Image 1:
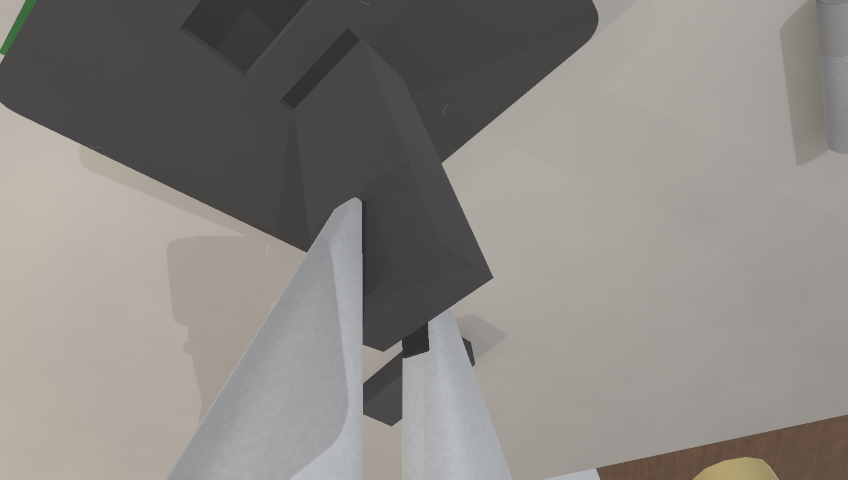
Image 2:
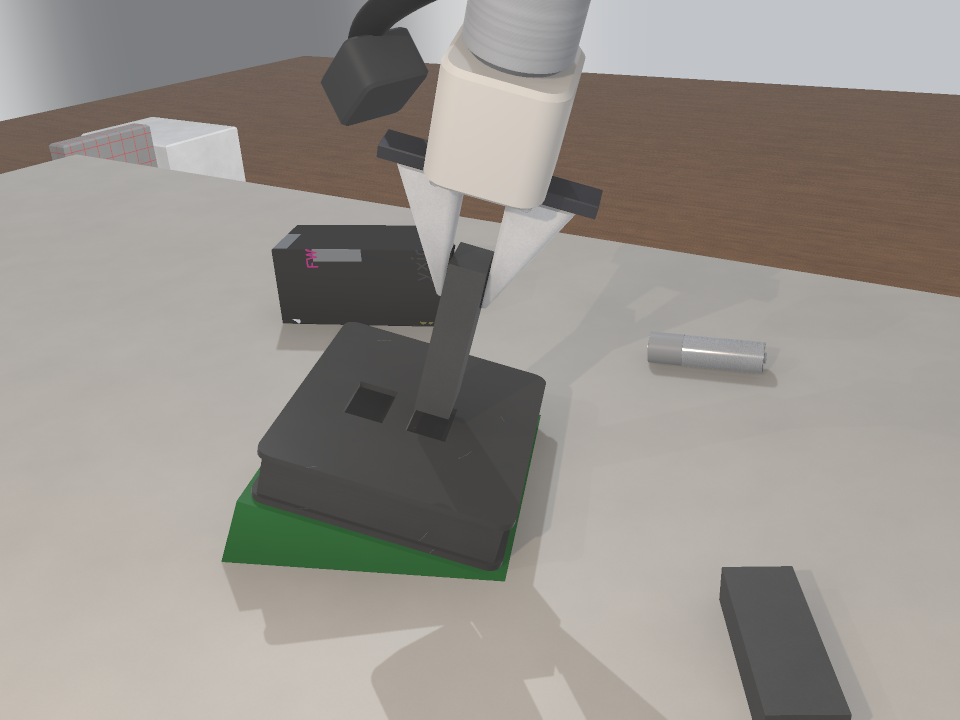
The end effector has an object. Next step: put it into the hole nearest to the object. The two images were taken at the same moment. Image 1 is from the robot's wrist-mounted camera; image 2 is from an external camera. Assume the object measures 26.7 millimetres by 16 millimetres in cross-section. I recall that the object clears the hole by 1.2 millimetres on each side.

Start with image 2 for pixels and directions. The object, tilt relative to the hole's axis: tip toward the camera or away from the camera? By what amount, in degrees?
0°
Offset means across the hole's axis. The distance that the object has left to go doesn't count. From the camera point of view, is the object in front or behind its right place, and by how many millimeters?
Behind, 3.5 mm
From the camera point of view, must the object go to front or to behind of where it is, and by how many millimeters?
To front, 3.5 mm
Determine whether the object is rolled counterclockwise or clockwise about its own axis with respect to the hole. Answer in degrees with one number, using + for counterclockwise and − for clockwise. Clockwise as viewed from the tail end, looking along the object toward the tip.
0
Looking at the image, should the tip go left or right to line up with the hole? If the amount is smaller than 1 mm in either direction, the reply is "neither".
neither
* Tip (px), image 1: [348, 93]
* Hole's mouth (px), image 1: [336, 87]
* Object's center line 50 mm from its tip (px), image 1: [383, 216]
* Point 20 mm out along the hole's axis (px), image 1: [346, 124]
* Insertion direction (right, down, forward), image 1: [-0.25, -0.72, 0.65]
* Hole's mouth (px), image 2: [432, 419]
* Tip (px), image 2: [437, 399]
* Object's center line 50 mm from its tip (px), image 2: [461, 303]
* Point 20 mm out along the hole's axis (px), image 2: [441, 382]
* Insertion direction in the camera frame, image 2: [-0.23, 0.85, 0.46]
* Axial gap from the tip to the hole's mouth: 0.87 cm
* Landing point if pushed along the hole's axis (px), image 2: [433, 415]
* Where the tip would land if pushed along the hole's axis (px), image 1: [344, 78]
